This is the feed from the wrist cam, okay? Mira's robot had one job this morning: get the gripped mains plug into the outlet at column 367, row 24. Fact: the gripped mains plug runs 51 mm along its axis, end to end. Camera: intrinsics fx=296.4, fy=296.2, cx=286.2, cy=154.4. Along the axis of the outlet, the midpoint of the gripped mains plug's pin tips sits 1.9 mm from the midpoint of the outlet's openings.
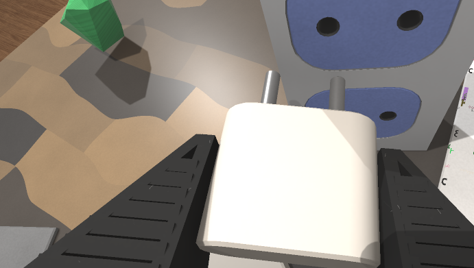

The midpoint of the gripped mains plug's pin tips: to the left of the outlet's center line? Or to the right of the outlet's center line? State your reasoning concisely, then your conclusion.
Tip at (305, 77), outlet at (367, 24)
Gap along the axis ≈ 1.9 mm
Pushed straight in, it lands at (305, 72)
Its miss has a component of 60.2 px to the left
Scale that way ≈ 3.77 px/mm
Offset = 60.2 / 3.77 = 16.0 mm
Answer: Left
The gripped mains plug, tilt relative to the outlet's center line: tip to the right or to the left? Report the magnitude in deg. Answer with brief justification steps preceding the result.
Tip at (305, 77)
50 mm back along its center line: (286, 253)
If it were straight, that would be at (291, 254)
The difference has a component of 4.2 px to the left
At about 4.55 px/mm, that's 4.2 / 4.55 = 0.9 mm
Its back end leans asin(0.9 / 50) = 1° that way, so its tip points to the right
Answer: 1° right
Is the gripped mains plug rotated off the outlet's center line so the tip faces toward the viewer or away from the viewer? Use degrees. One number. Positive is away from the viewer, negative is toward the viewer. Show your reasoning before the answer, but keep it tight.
If it were straight, the gripped mains plug would be seen about 48° from end-on
It's seen about 49° from end-on
Its back end leans 49 - 48 = 1° away from the viewer, so its tip points toward the viewer
Answer: -1
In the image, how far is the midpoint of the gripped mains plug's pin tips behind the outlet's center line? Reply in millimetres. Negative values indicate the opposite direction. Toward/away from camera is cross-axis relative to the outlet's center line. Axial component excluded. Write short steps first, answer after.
Tip at (305, 77), outlet at (367, 24)
Gap along the axis ≈ 1.9 mm
Pushed straight in, it lands at (305, 72)
Its miss has a component of 46.2 px away from the viewer
Scale that way ≈ 2.86 px/mm
Offset = 46.2 / 2.86 = 16.2 mm
Answer: 16.2
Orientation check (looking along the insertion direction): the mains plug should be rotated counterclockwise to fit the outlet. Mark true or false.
True
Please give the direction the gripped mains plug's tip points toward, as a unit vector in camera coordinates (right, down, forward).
[0.11, -0.89, 0.45]
